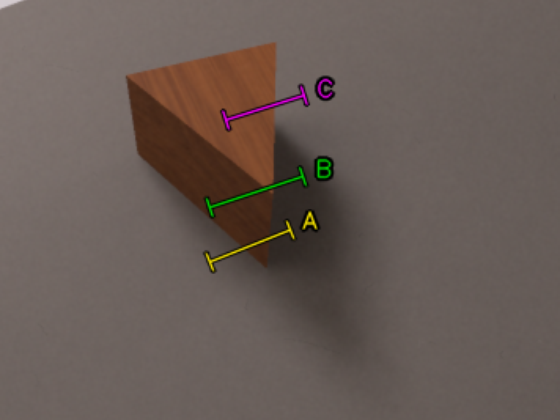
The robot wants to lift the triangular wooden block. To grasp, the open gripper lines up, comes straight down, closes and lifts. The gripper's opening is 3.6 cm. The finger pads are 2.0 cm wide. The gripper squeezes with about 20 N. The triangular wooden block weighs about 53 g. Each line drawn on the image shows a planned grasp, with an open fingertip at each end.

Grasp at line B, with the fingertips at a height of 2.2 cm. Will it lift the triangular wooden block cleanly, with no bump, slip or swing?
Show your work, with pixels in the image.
Open fingertips: (209, 207) and (302, 176)
Way in: clear.
The fingers overlap it by 2.0 cm from their tips.
Width at the pads: 2.2 cm
Once gripped, the pads press on it about 25° from head-on.
Weight: about 53 g
Center of mass: (223, 139), 2.8 cm horizontally from the middle of where it's gripped
The pads can hold that.
Answer: Yes
